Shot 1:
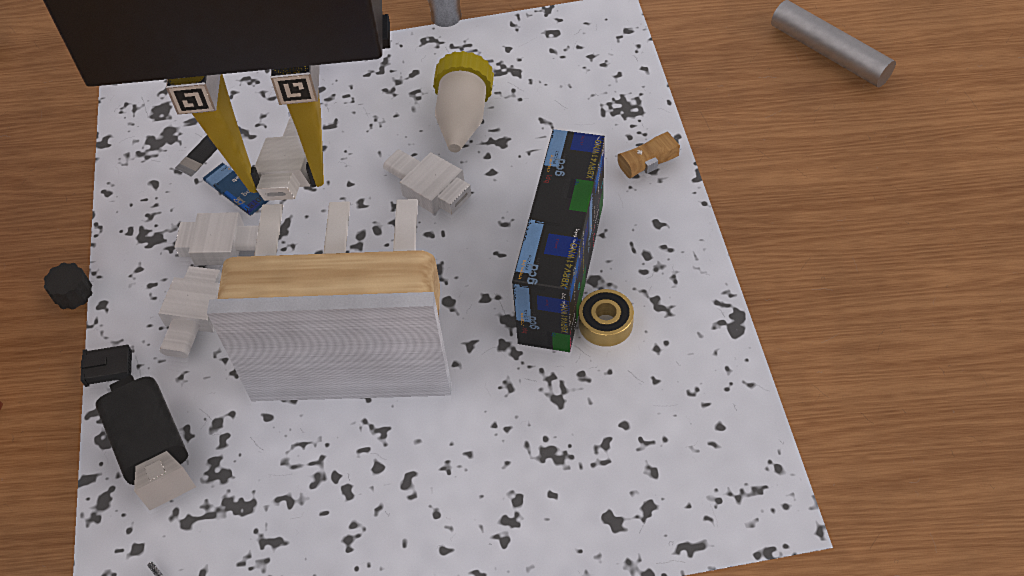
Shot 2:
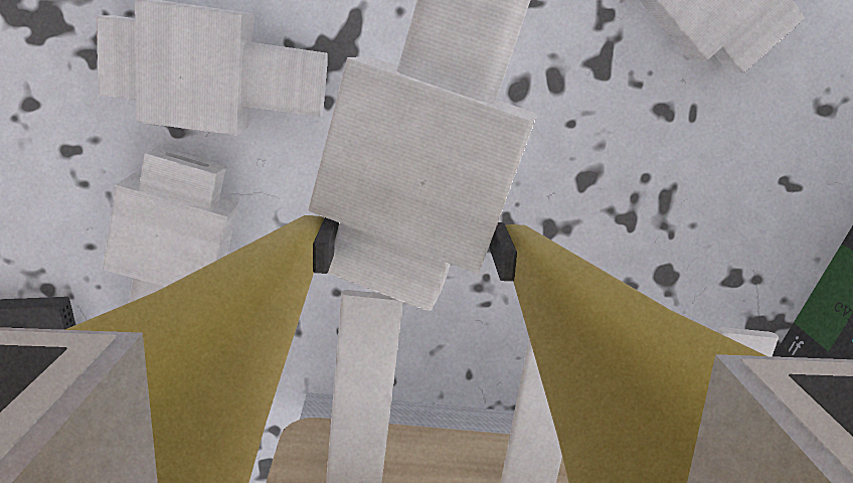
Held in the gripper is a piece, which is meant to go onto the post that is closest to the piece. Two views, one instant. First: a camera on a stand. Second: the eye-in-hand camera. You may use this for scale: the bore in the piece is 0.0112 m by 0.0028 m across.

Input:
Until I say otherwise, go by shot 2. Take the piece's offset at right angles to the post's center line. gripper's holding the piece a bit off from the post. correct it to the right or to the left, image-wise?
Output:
to the left
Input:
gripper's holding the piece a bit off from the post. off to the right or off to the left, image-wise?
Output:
to the right
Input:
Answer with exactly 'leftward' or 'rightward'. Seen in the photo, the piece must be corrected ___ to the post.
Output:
leftward
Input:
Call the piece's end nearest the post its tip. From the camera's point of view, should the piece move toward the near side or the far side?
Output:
Toward the far side.
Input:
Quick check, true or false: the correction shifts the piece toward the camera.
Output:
False
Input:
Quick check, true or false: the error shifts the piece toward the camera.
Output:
True
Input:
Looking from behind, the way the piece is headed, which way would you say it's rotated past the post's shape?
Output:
Clockwise.
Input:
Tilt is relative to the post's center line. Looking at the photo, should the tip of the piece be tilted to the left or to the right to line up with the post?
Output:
To the right.
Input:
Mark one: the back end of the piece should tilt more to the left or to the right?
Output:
left
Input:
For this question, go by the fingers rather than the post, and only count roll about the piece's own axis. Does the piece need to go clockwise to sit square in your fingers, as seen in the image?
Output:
No
